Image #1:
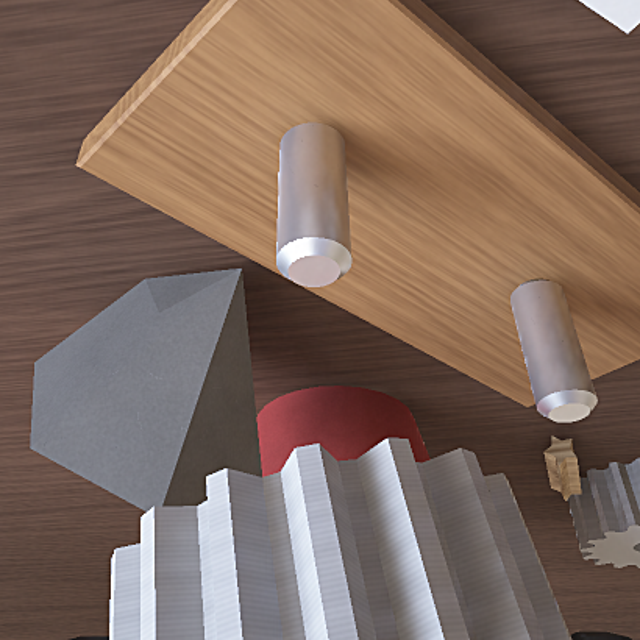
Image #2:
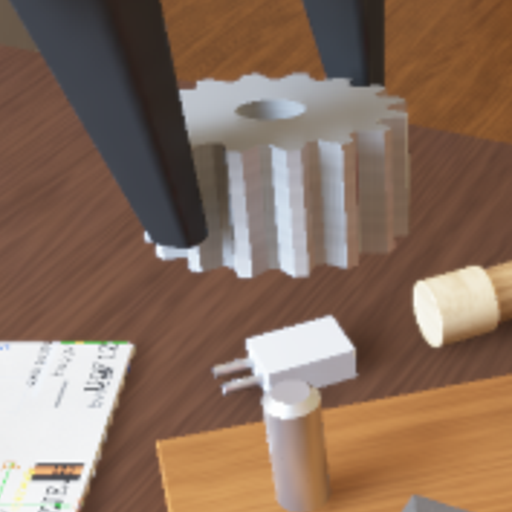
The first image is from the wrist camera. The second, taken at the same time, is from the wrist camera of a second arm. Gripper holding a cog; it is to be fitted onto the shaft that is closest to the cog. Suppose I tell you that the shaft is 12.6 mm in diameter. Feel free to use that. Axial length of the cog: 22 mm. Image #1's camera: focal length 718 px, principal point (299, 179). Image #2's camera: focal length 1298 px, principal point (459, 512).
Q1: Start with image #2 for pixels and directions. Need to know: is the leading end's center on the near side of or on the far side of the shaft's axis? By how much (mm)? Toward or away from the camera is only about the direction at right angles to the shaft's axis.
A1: 1.7 mm to the near side
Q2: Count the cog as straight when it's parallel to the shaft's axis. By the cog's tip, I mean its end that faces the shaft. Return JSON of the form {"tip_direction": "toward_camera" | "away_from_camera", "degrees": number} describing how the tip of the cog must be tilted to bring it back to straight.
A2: {"tip_direction": "away_from_camera", "degrees": 11}
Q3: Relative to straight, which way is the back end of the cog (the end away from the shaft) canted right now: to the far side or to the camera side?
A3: Far side
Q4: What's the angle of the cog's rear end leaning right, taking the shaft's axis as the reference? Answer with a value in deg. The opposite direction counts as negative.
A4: 3
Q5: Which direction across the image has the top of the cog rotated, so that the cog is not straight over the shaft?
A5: Right
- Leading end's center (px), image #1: (317, 549)
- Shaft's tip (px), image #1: (314, 271)
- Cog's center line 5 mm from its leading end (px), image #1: (325, 591)
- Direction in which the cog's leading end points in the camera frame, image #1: [-0.16, -0.64, 0.75]
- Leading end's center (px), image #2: (279, 226)
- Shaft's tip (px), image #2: (290, 392)
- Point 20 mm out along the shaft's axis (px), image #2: (280, 315)
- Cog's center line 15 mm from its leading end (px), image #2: (273, 149)
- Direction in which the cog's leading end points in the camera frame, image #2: [0.00, 0.84, 0.55]
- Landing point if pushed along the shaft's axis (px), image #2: (300, 395)
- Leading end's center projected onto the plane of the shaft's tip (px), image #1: (314, 281)
